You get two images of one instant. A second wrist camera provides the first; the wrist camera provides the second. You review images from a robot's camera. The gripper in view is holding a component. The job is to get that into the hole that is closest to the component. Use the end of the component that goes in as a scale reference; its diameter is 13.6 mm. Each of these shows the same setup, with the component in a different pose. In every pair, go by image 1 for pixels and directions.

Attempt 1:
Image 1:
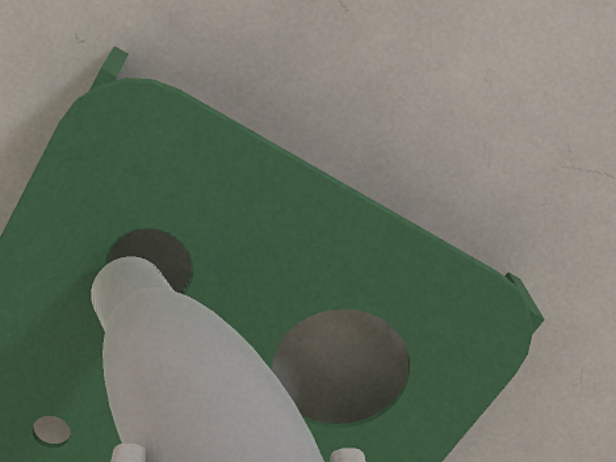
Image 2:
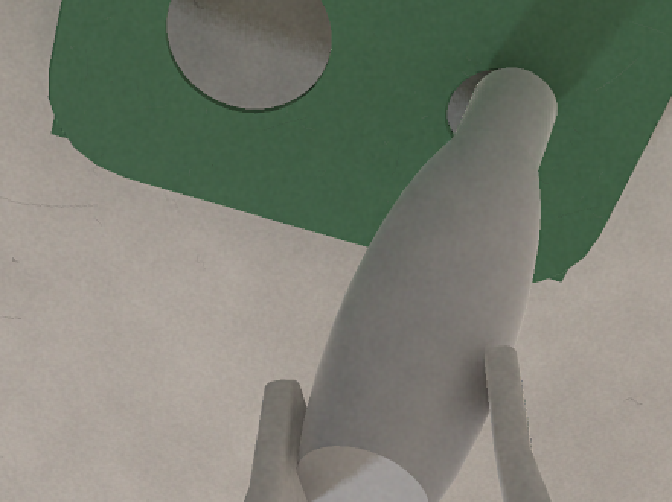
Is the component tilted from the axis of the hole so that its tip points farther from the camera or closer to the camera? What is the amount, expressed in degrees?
farther, 10 degrees
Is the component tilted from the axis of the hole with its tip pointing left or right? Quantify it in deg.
left, 16 degrees
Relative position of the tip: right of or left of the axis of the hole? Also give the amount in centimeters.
left, 0.3 cm
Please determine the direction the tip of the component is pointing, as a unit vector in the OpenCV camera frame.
[-0.27, -0.34, 0.90]
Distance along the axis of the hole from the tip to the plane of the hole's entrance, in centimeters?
0.3 cm

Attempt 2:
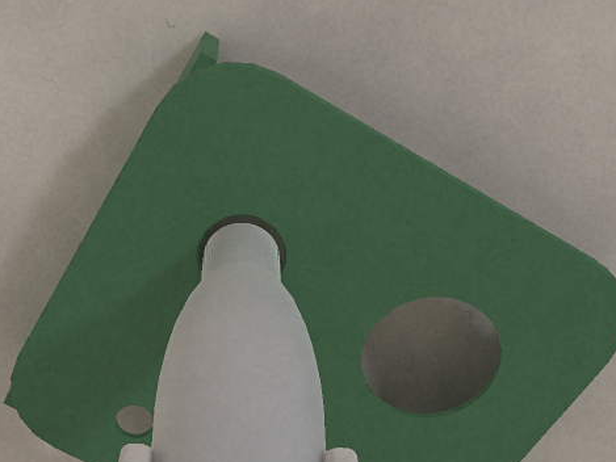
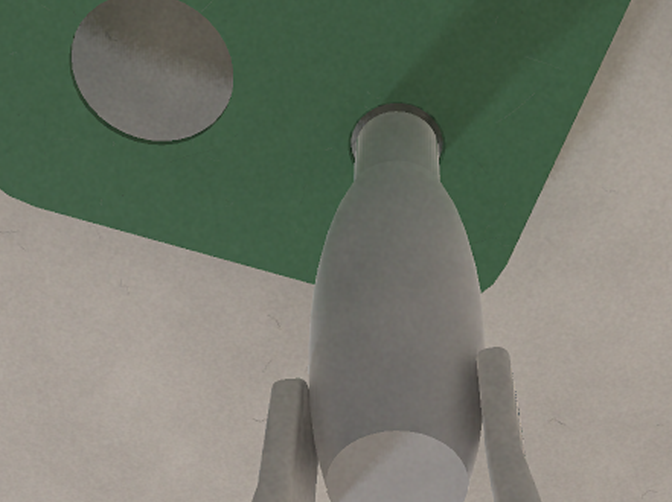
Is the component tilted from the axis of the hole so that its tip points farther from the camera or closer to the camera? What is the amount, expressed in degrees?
0 degrees
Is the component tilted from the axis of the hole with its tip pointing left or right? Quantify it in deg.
0 degrees
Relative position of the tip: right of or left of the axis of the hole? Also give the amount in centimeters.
0.0 cm
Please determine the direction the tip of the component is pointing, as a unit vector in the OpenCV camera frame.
[0.04, -0.44, 0.90]
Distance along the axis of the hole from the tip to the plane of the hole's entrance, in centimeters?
0.0 cm
